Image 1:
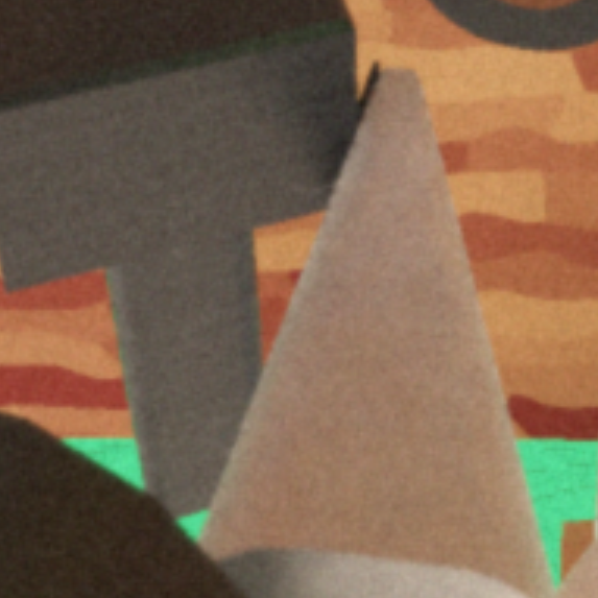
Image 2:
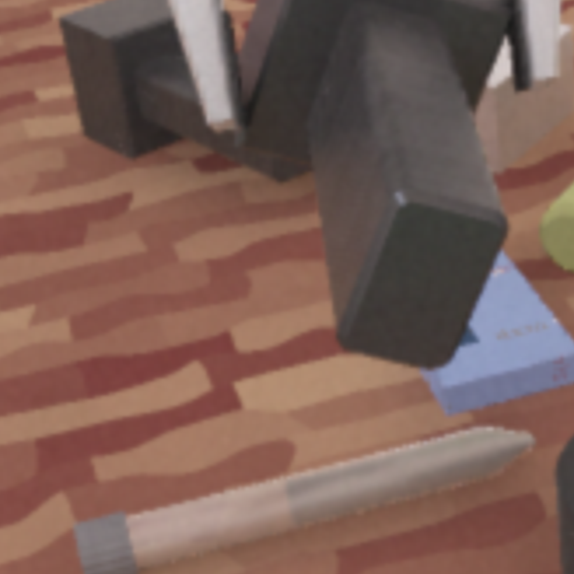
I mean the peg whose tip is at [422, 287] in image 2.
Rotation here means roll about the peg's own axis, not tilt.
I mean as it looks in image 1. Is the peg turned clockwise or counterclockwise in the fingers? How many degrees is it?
Counterclockwise, 25°
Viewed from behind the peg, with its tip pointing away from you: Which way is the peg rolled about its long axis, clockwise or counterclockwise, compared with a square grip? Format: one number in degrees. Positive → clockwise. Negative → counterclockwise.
-25
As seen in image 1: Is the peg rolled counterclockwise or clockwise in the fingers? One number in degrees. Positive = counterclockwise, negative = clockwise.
25
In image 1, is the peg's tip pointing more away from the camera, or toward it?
Away
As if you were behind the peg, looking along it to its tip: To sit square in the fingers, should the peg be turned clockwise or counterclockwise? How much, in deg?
Clockwise, 25°
